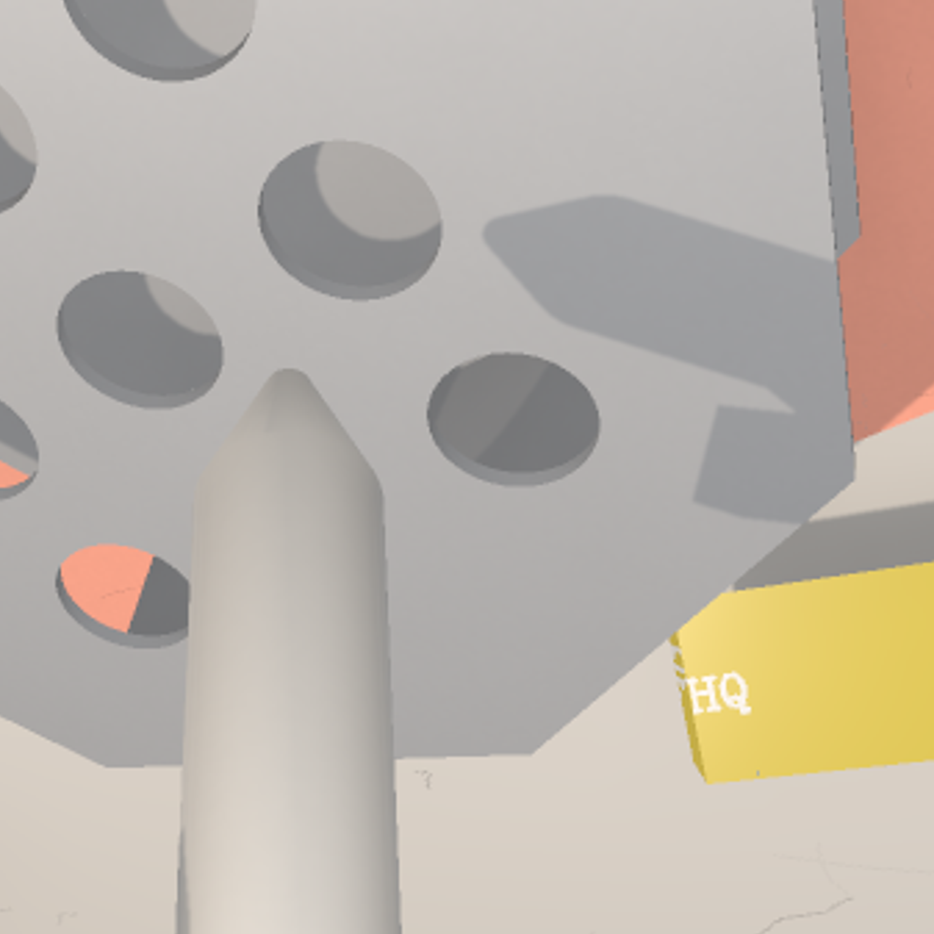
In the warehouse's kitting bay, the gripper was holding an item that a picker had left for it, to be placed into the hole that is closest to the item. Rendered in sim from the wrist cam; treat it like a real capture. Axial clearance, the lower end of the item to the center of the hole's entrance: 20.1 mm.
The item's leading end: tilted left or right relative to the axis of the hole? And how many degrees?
Left, 12°

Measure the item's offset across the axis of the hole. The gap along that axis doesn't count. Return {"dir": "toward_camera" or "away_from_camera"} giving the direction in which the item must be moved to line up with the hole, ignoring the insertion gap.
{"dir": "away_from_camera"}

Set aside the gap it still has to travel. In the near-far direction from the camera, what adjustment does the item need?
Move it farther from the camera.
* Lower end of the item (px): x=288, y=385
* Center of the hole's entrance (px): x=349, y=223
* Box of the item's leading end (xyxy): [266, 368, 310, 402]
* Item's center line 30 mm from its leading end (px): x=288, y=808
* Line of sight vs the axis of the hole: 37°
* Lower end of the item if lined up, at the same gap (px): x=289, y=424
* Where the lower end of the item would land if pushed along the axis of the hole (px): x=349, y=185
